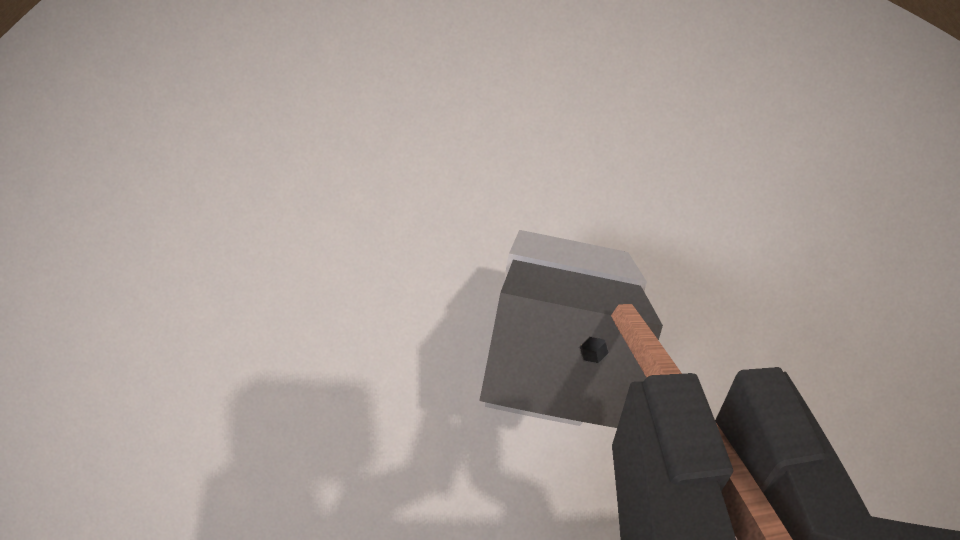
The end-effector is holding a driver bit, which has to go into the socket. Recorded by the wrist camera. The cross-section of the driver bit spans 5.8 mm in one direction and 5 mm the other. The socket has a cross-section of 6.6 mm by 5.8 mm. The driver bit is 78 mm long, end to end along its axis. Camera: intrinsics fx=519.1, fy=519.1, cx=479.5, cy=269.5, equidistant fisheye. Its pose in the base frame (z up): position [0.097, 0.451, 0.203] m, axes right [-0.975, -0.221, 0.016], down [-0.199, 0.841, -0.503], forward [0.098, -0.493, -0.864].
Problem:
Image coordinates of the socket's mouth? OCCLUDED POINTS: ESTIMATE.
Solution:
[594, 350]

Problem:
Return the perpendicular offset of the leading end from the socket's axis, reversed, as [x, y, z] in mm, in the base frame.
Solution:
[3.8, 7.2, -7.2]

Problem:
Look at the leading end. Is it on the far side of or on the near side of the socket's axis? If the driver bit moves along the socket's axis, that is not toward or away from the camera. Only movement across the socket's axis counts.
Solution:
Near side

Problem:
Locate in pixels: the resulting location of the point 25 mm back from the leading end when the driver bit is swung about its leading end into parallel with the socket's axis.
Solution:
[641, 363]

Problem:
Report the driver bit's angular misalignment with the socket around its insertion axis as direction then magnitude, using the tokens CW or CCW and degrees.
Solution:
CCW 9

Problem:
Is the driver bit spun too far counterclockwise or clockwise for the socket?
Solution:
Counterclockwise

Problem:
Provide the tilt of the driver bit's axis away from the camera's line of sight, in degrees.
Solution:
27

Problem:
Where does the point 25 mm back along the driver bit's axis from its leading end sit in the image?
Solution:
[660, 371]

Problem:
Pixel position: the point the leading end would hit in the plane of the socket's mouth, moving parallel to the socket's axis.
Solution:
[622, 310]

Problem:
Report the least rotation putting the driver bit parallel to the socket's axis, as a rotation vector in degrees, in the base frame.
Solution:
[2, 6, -6]

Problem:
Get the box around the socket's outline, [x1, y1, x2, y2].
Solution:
[580, 337, 608, 363]

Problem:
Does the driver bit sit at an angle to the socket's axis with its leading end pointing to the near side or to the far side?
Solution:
Near side

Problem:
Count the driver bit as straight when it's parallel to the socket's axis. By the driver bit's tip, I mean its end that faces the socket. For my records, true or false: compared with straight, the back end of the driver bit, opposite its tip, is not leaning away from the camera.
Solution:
False

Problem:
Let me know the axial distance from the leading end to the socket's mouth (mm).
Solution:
2.8

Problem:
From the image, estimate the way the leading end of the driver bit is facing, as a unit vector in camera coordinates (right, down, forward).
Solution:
[0.00, -0.30, 0.95]

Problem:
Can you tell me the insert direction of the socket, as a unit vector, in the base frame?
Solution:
[0.00, -0.71, -0.71]

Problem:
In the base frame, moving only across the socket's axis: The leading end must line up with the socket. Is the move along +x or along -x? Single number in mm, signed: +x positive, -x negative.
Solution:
3.8

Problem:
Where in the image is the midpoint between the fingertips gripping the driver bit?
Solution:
[700, 411]

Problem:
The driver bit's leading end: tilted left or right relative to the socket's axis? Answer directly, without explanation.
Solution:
Left

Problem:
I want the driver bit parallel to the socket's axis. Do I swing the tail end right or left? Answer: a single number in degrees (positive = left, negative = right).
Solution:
7
